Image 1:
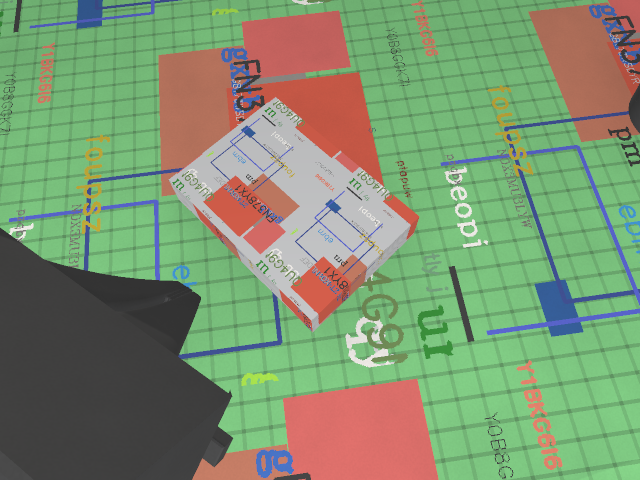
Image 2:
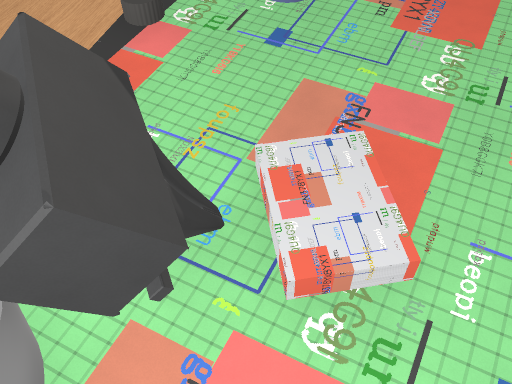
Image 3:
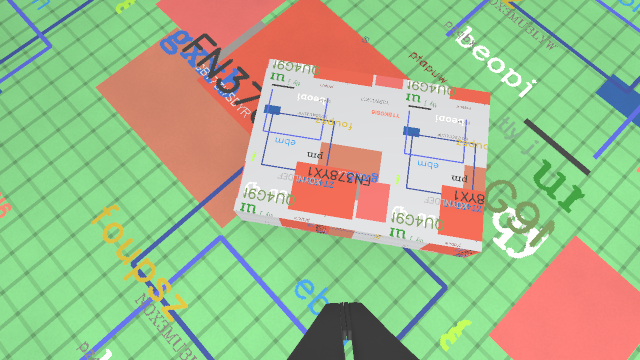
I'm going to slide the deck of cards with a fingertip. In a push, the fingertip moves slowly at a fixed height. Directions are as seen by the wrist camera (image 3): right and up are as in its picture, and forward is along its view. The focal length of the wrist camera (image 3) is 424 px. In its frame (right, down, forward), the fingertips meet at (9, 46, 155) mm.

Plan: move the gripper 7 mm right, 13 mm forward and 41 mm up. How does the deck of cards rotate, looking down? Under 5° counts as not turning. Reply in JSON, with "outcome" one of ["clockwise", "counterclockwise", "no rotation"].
{"outcome": "no rotation"}
